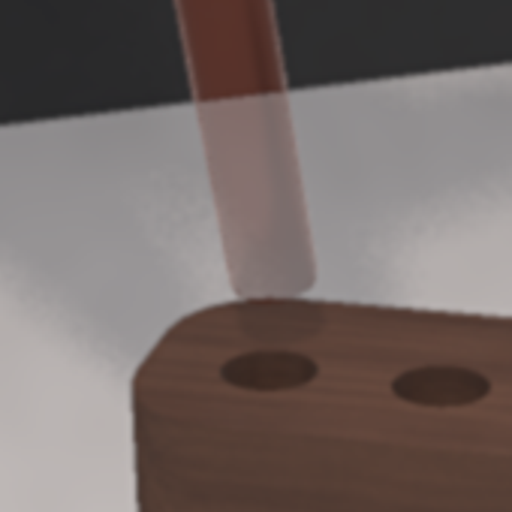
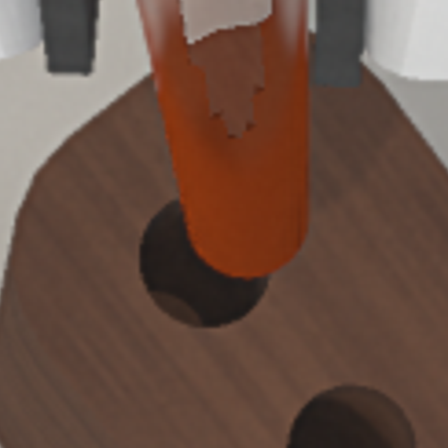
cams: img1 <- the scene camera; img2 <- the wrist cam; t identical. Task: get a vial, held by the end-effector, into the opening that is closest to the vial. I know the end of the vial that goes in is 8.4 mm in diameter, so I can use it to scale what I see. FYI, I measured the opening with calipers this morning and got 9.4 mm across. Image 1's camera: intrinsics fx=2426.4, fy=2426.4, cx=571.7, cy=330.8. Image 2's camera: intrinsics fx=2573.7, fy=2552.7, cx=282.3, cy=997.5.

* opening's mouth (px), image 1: (269, 370)
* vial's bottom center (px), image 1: (275, 284)
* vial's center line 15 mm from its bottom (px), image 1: (249, 141)
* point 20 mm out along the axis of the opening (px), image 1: (264, 173)
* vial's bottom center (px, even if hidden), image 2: (247, 217)
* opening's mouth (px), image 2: (205, 260)
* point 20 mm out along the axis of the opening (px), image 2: (243, 198)
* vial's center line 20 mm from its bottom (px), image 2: (239, 140)
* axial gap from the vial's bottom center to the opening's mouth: 8 mm
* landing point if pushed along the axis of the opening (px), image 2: (232, 241)
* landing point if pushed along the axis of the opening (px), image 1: (277, 360)
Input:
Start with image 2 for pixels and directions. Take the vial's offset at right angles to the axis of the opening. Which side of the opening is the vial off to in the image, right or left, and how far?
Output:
Right, 2 mm
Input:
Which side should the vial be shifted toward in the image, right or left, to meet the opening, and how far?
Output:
Left, 2 mm
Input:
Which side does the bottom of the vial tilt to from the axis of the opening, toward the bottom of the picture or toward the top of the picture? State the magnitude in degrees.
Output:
down, 1 deg
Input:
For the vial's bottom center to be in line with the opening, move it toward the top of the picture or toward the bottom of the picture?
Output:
down
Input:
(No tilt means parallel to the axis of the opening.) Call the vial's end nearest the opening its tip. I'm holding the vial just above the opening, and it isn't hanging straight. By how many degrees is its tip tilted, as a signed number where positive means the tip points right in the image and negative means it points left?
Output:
9°
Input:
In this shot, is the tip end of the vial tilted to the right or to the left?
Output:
It's tilted to the right.
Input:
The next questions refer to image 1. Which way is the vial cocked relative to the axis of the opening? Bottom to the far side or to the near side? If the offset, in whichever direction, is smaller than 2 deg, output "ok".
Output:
far side
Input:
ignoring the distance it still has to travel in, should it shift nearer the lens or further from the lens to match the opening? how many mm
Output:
nearer the lens, 2 mm
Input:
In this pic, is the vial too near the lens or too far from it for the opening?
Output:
Too far
